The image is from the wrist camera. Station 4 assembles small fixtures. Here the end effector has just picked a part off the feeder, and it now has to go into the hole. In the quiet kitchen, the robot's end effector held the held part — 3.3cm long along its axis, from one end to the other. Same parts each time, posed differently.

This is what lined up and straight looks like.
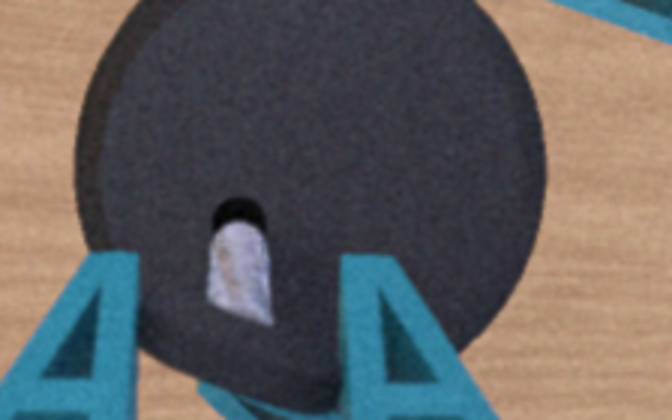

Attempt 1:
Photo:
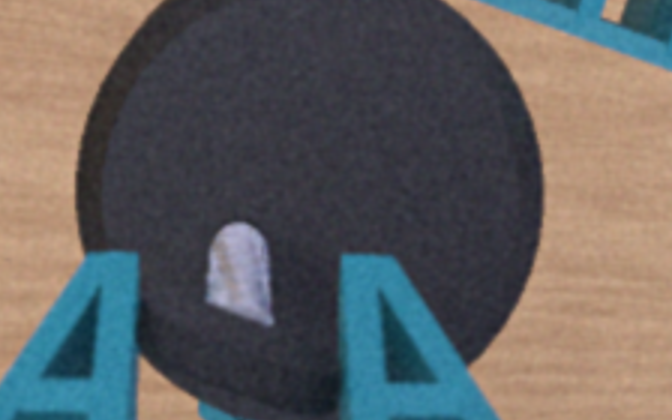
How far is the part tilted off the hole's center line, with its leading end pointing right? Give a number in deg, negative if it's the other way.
0
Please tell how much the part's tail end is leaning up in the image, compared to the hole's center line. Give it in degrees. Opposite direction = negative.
0

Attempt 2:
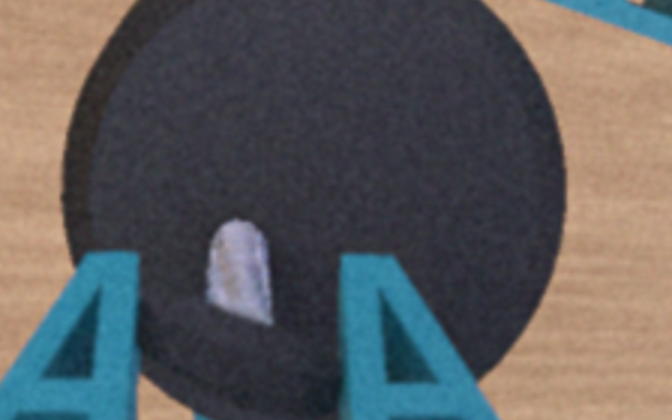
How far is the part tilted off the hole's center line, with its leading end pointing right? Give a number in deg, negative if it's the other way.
0
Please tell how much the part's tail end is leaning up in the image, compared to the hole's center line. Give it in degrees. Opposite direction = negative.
0

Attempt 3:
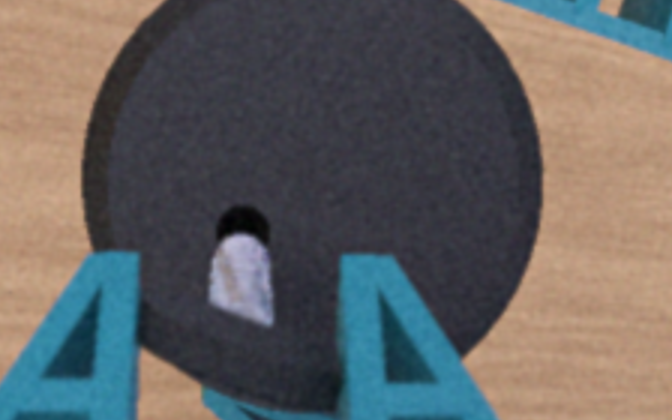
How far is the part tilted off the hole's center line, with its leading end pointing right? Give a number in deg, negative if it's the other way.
0
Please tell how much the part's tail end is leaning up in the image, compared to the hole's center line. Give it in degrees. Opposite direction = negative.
0

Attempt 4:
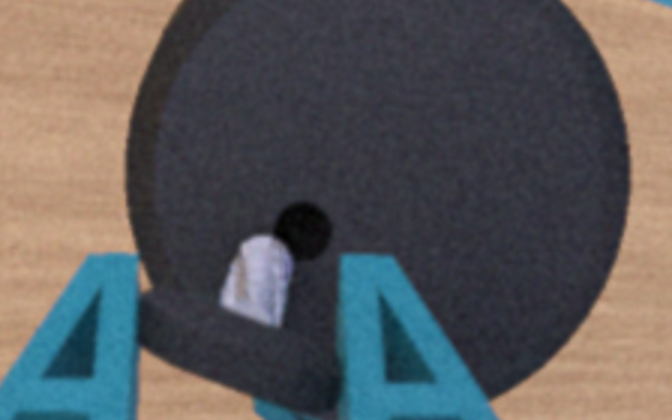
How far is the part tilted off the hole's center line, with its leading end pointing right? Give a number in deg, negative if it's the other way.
3
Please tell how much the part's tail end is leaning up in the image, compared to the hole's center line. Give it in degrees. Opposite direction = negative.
2

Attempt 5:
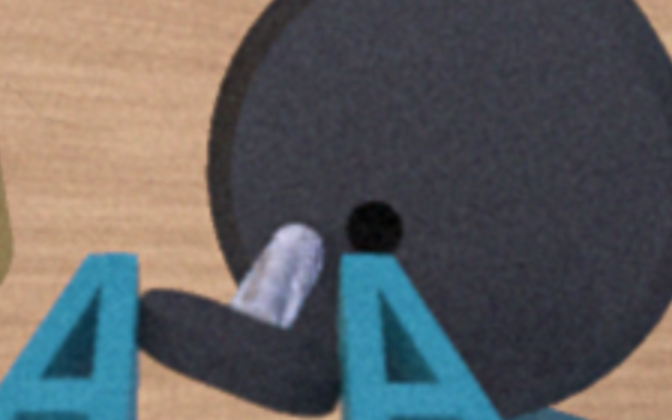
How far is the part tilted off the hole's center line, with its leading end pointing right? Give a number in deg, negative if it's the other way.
0
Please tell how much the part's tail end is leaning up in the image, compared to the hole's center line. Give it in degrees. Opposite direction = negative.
1

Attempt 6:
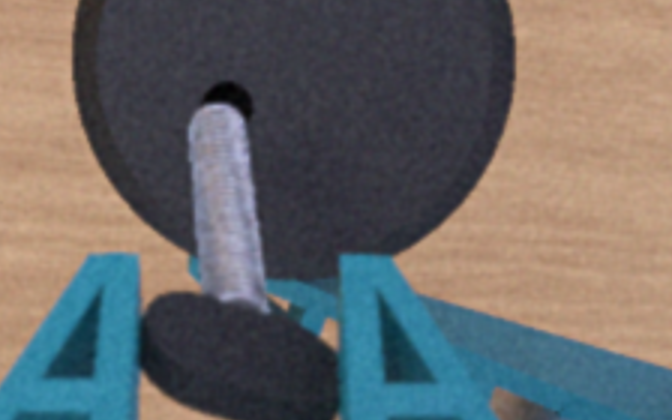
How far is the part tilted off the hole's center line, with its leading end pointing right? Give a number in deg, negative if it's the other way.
-3
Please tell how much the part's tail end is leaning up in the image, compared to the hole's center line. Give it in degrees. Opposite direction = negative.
-19

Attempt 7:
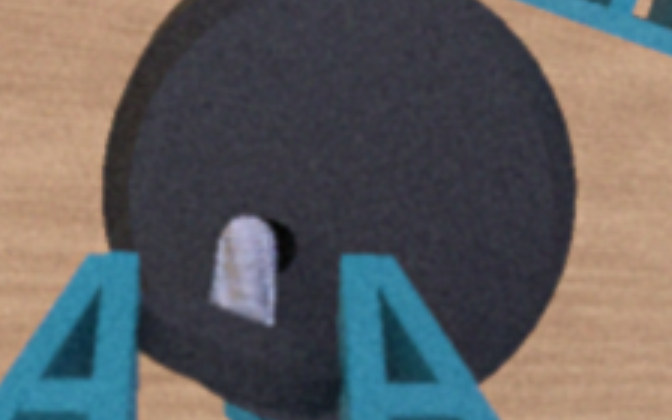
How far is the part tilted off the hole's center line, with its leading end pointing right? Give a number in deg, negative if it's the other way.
1
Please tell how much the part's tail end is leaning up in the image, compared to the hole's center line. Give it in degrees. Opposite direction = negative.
-1
